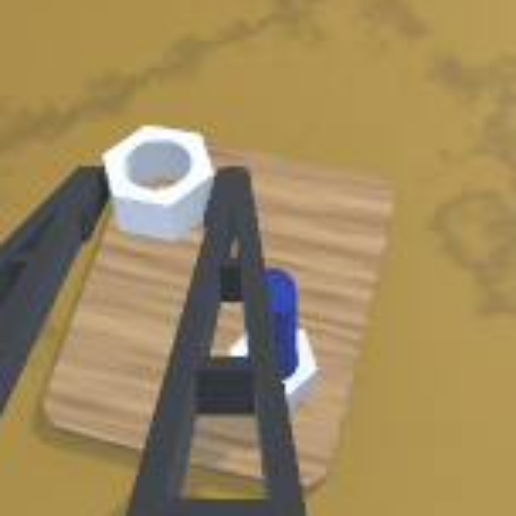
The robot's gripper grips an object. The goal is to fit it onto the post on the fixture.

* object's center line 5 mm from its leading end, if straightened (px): (159, 180)
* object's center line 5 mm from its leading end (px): (158, 174)
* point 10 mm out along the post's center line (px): (268, 256)
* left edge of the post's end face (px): (243, 292)
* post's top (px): (269, 289)
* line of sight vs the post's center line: 28°

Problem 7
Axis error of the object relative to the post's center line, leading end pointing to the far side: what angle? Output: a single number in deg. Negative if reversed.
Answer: -11
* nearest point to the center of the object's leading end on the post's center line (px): (266, 192)
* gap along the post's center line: 27 mm
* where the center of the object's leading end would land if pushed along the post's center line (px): (179, 297)
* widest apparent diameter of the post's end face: 52 px
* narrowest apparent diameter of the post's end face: 46 px

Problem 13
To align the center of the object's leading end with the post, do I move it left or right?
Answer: right

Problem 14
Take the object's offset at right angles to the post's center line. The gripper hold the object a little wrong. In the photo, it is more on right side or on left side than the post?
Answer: Left side
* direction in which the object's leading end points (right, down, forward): [-0.01, 0.77, 0.64]
